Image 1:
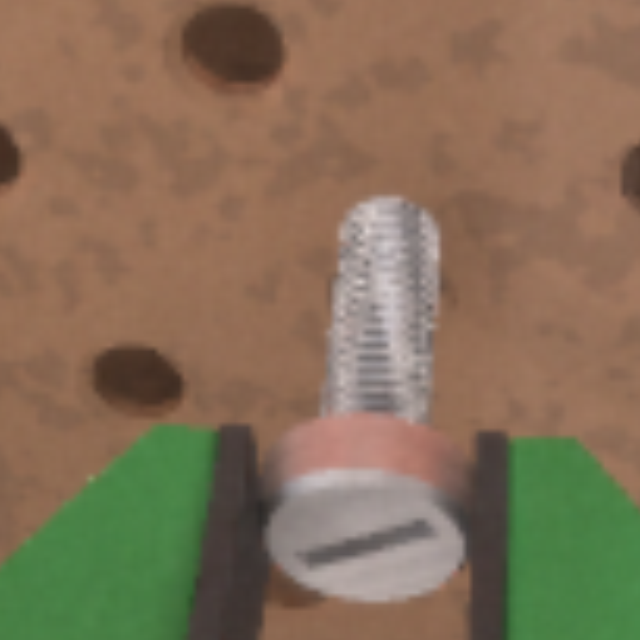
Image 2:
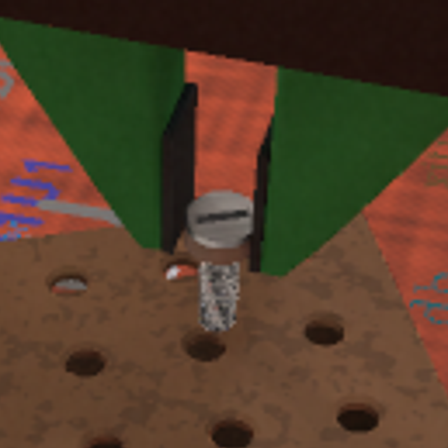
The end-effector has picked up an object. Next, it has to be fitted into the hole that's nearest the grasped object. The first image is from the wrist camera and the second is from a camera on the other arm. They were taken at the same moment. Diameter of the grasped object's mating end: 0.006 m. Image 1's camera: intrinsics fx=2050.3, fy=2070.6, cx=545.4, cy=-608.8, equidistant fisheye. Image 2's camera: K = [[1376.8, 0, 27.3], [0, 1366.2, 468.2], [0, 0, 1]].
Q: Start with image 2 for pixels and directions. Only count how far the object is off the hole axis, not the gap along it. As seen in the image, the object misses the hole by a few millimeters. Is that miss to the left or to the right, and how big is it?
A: To the right, 1.6 mm
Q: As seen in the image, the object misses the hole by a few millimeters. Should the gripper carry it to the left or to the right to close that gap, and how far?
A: To the left, 1.6 mm
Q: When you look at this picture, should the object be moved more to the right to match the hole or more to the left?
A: left
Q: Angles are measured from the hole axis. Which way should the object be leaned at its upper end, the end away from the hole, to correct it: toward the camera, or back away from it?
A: Back away from it
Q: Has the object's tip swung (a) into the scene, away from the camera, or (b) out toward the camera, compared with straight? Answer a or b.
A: a
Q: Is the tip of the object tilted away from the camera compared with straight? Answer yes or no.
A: yes
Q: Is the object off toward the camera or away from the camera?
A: away from the camera
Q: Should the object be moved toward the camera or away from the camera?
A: toward the camera
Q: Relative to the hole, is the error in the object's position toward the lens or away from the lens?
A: Away from the lens
